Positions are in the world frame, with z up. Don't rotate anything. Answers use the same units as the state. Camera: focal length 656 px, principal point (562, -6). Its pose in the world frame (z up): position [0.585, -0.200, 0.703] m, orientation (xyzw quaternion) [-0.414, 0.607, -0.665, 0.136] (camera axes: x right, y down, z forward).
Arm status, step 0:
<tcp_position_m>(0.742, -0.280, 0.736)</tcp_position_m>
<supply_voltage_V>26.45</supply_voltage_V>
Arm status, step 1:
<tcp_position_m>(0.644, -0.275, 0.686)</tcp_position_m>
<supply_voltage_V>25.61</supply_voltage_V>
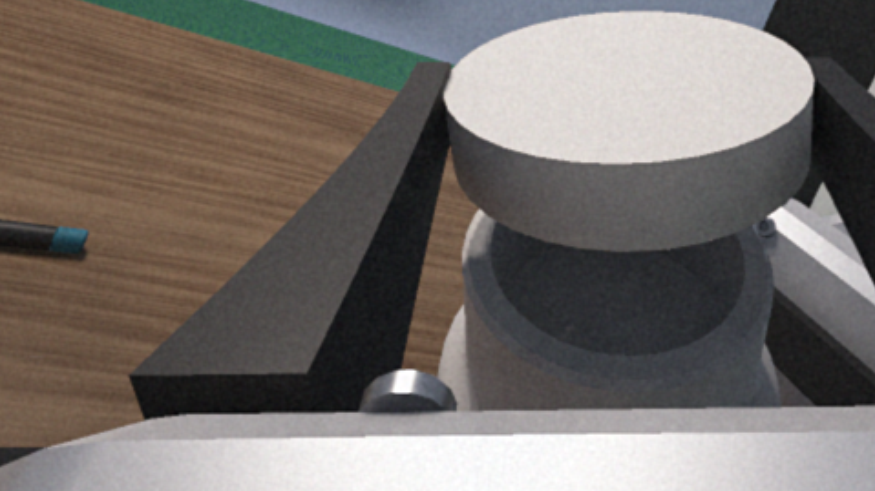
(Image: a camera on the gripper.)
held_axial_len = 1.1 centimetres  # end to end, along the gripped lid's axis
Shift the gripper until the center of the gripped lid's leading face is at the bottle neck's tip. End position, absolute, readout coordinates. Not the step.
(0.640, -0.278, 0.671)
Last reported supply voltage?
25.61 V
